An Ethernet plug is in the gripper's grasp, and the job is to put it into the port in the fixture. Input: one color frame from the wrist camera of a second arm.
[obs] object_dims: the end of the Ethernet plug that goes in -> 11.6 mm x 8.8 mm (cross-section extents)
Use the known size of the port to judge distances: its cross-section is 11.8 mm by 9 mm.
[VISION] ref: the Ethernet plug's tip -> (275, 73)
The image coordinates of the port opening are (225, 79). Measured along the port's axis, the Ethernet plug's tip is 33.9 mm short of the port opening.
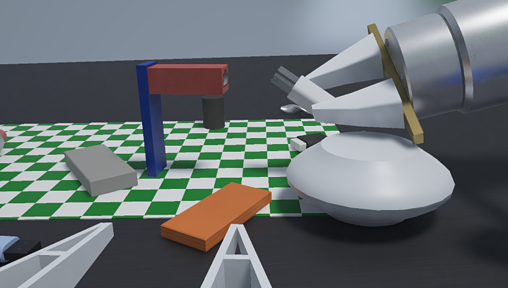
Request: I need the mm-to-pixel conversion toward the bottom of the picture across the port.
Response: 1.5

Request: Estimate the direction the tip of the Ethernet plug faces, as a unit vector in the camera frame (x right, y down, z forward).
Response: [-0.82, -0.57, 0.02]

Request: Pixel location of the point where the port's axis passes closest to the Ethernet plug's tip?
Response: (275, 79)

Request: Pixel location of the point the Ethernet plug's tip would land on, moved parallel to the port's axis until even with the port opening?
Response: (226, 73)

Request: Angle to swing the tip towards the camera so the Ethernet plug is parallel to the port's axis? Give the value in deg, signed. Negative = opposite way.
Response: -1

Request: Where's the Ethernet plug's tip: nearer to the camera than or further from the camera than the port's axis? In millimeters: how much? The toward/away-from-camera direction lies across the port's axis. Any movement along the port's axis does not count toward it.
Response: Hard to tell from this view: probably between 5.0 mm nearer and 9.0 mm further. I'd look again from closer, or from another side.

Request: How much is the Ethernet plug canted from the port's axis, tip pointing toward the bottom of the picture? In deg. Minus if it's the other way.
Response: -34

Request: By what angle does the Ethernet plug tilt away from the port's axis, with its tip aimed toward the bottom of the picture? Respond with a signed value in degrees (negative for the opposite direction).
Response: -34

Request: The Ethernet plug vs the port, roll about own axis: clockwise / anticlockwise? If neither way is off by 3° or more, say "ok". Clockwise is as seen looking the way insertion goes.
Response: anticlockwise

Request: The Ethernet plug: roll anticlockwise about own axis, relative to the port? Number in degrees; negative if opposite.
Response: 31
